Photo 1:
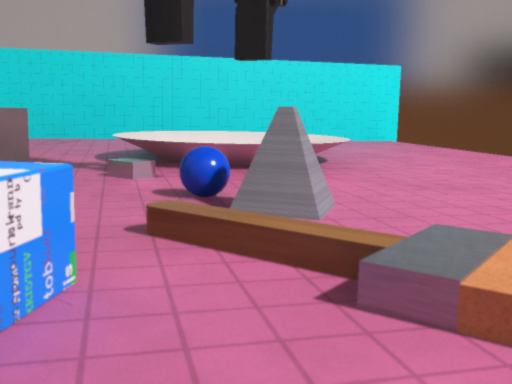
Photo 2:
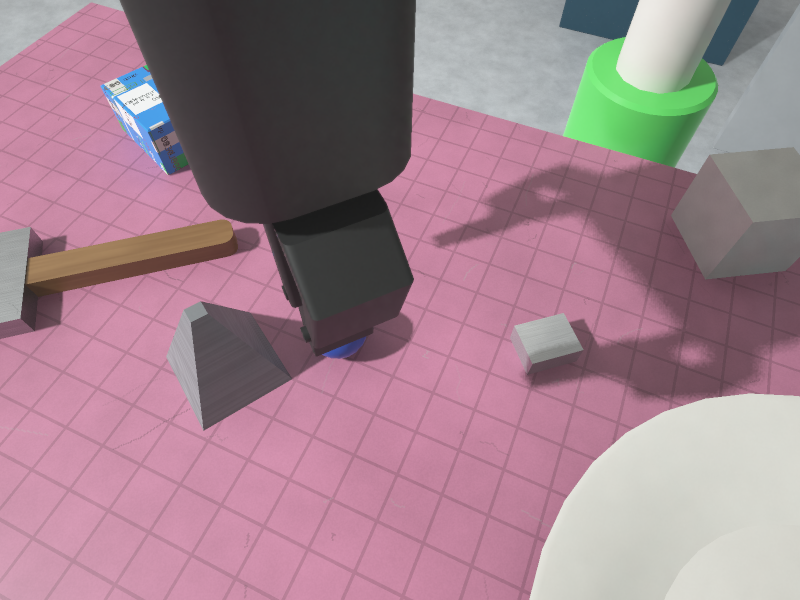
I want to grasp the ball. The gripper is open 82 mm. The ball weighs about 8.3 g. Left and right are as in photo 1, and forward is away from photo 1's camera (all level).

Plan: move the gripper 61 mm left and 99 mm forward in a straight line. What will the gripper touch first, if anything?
Nothing
